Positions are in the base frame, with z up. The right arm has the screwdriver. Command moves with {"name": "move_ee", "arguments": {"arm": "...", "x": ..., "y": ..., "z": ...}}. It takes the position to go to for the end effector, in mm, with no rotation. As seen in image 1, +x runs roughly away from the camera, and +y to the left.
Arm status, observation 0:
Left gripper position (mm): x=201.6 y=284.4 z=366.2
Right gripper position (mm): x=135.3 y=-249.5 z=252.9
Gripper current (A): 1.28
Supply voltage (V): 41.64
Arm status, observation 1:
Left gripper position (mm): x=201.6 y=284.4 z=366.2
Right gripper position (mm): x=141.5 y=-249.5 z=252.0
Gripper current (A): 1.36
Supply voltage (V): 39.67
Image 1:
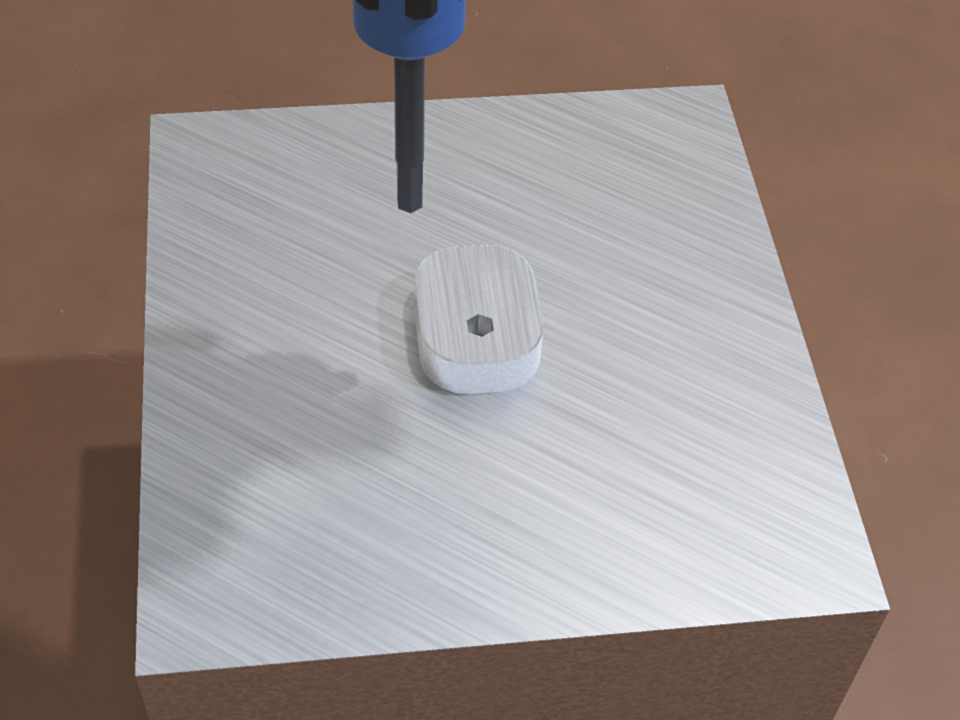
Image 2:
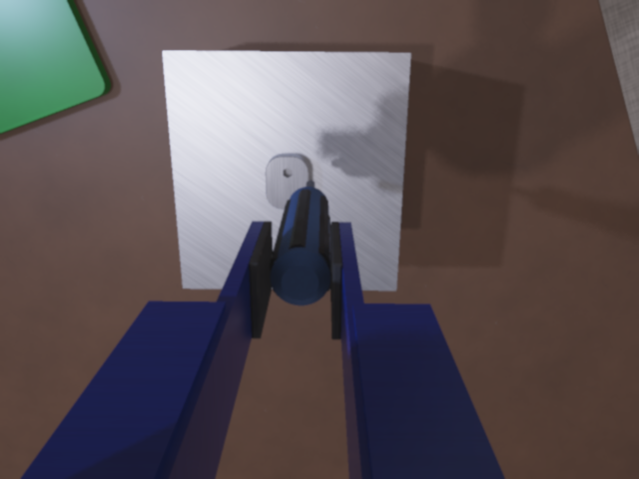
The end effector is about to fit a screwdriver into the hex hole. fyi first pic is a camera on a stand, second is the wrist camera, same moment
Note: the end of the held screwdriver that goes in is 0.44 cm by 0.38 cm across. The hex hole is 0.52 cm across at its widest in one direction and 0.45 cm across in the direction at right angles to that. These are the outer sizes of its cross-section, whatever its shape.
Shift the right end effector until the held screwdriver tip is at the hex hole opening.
{"name": "move_ee", "arguments": {"arm": "right", "x": 143.7, "y": -262.0, "z": 218.3}}
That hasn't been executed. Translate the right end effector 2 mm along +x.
{"name": "move_ee", "arguments": {"arm": "right", "x": 143.5, "y": -249.5, "z": 252.0}}
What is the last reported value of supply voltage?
39.67 V
